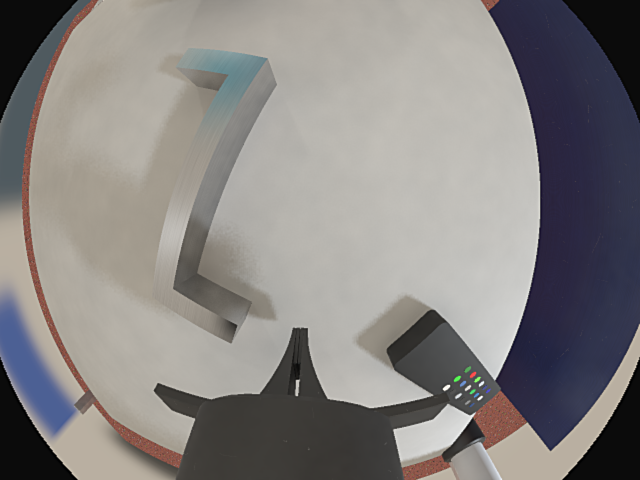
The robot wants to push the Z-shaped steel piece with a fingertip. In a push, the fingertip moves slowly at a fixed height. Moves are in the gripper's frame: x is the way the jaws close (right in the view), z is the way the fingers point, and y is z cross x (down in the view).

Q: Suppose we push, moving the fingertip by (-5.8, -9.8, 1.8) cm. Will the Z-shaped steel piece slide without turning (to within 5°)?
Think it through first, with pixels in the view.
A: The push goes from (301, 336) to (196, 170).
In the view, it goes mostly up.
The center of mass is at (202, 183).
The push's line passes through the center of mass.
Pushing up, through the center of mass, slides it with almost no turn.
Answer: Yes.

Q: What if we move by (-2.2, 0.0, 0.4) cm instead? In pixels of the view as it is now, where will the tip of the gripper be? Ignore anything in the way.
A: (267, 330)

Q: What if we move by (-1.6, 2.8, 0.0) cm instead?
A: (280, 362)

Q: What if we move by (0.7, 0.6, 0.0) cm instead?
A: (312, 343)
